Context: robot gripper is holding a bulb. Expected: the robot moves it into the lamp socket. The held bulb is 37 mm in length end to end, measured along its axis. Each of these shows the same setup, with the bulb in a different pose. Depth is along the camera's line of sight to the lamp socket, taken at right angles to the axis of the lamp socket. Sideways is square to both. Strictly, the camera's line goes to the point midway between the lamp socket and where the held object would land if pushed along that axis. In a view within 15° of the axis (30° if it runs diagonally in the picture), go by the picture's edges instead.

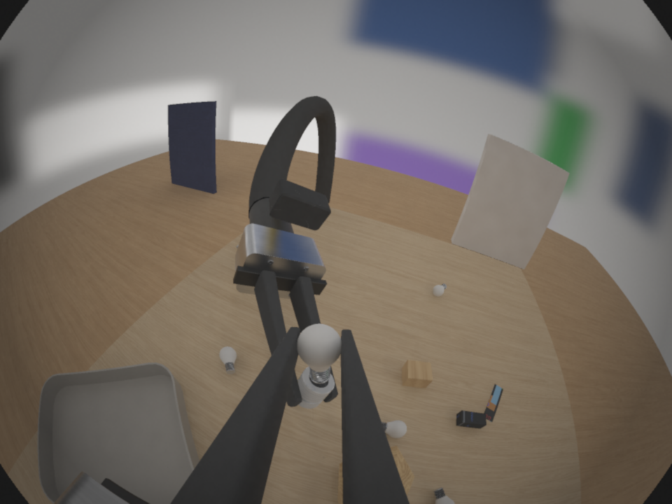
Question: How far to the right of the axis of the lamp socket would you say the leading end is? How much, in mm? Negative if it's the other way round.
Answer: -0.8
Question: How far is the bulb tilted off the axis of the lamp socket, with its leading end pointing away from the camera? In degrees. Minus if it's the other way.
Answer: 11
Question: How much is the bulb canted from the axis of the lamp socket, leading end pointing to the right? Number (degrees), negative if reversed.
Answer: 21
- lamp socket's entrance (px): (319, 379)
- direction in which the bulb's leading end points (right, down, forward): [-0.04, 0.91, 0.42]

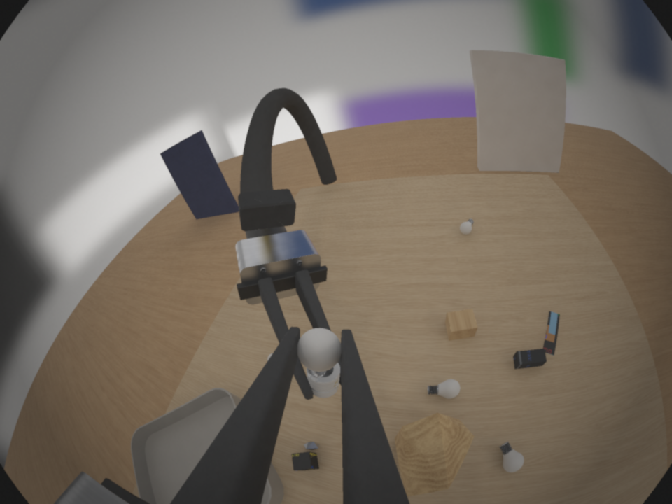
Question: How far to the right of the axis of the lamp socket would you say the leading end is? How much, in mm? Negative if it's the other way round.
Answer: -4.2
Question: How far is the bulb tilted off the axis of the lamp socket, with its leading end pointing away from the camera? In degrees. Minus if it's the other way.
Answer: 10
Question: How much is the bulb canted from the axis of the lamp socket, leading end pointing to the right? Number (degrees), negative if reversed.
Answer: -4
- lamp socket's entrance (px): (323, 368)
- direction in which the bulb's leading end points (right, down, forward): [-0.12, 0.76, 0.64]

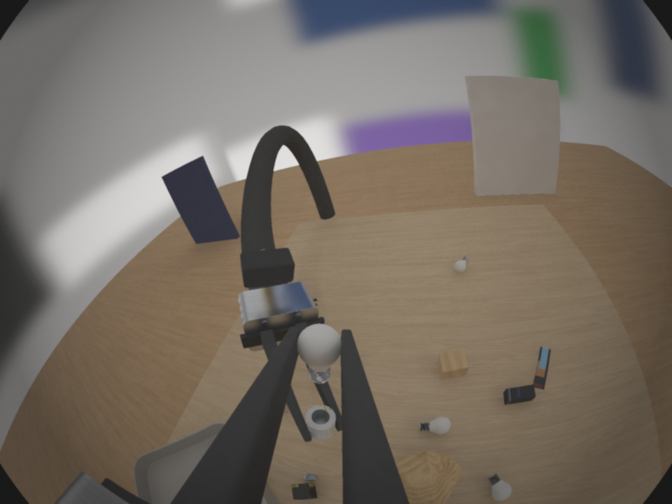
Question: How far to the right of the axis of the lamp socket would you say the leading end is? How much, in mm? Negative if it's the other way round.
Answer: 0.0
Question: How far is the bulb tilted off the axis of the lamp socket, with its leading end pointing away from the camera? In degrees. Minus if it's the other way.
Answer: 0
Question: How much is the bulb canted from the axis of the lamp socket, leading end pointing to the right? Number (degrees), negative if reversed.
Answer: 0
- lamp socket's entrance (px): (320, 416)
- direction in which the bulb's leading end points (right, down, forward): [-0.04, 0.91, 0.42]

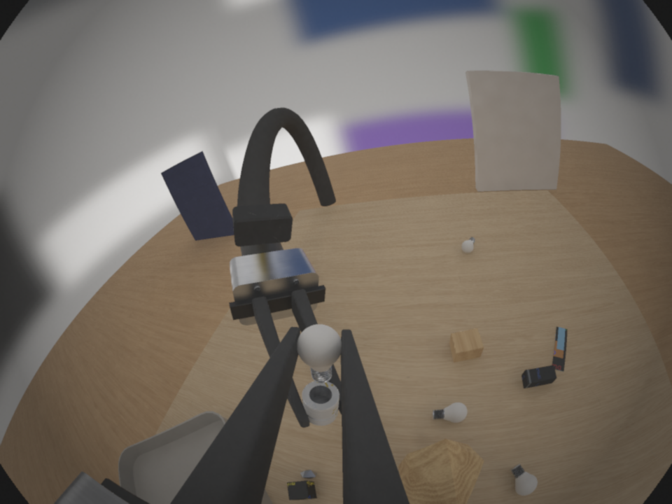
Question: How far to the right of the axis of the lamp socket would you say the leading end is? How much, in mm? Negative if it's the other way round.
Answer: 0.7
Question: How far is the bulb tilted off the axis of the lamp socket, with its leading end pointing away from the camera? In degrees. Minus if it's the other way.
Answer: 1
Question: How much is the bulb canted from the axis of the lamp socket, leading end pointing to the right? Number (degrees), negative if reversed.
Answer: 2
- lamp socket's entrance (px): (320, 394)
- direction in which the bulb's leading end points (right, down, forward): [0.00, 0.90, 0.44]

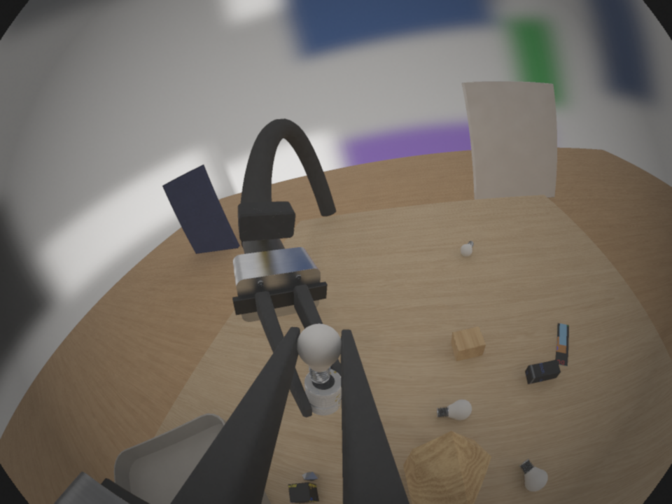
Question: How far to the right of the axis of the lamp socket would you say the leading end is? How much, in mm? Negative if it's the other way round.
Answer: -2.0
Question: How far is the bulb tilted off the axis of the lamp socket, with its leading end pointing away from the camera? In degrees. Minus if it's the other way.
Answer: 3
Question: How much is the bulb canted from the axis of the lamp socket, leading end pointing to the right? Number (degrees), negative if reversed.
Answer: 0
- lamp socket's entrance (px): (323, 381)
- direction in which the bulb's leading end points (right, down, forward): [-0.04, 0.91, 0.42]

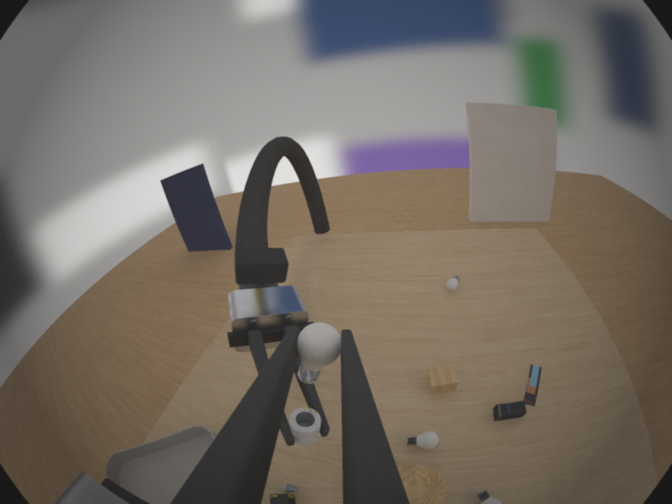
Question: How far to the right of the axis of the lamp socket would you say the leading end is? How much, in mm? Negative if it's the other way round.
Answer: 0.0
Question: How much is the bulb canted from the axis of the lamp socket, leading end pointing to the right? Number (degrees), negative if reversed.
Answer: -11
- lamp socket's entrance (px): (305, 419)
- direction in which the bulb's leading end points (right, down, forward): [-0.30, 0.90, 0.32]

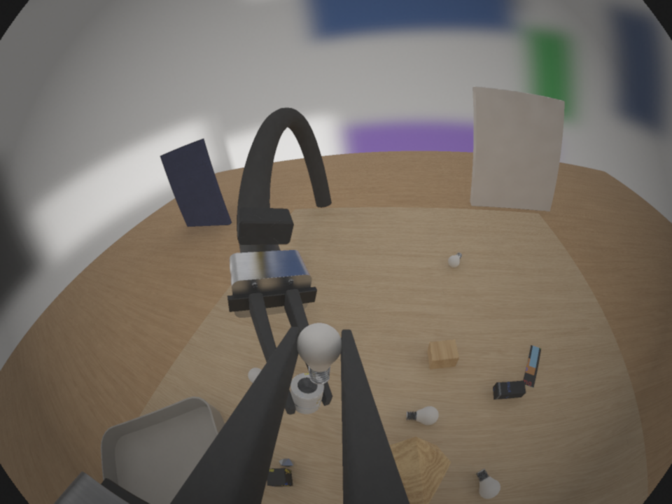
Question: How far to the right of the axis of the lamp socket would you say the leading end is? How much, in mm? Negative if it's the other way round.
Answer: 6.5
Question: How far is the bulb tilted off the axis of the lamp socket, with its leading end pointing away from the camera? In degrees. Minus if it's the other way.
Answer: -3
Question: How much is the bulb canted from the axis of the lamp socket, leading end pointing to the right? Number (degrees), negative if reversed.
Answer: 6
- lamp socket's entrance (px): (307, 385)
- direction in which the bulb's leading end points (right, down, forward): [-0.04, 0.93, 0.37]
